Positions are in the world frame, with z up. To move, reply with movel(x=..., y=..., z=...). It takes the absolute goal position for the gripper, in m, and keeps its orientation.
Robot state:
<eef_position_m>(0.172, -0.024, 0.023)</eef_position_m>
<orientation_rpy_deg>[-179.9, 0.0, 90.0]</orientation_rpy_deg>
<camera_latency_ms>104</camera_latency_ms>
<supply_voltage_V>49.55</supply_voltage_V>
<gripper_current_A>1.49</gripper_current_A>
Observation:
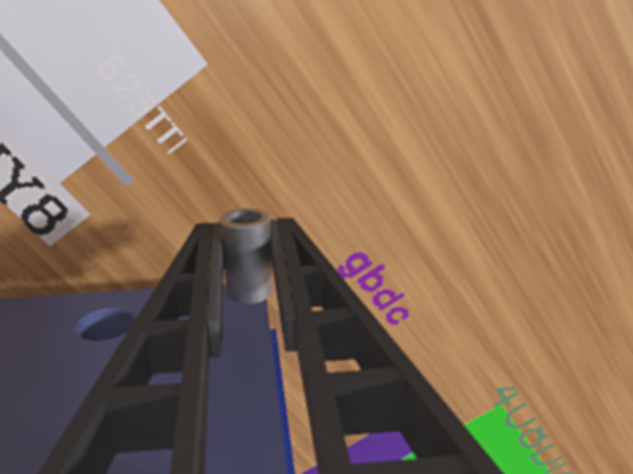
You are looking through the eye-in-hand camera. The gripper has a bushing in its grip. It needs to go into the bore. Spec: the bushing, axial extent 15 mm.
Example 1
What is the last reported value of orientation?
[-179.9, 0.0, 90.0]
